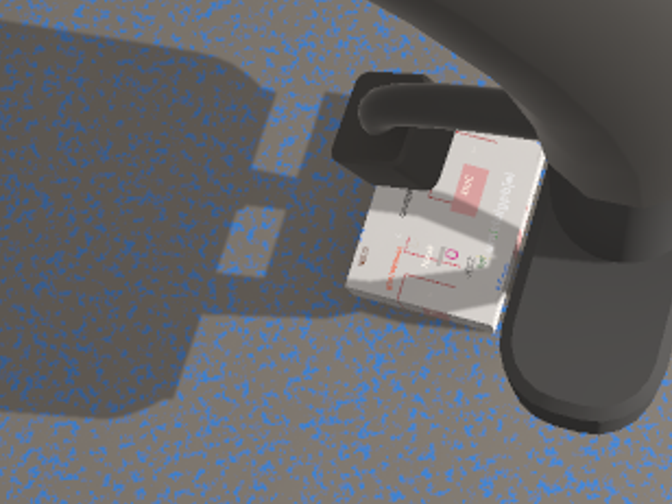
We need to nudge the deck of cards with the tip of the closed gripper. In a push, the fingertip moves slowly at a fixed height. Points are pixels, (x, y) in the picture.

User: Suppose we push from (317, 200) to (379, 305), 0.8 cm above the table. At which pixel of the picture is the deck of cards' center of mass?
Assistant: (450, 211)

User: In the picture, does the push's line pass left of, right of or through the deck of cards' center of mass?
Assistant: Left of it

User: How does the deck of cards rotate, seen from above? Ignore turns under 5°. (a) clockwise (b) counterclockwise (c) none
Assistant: b
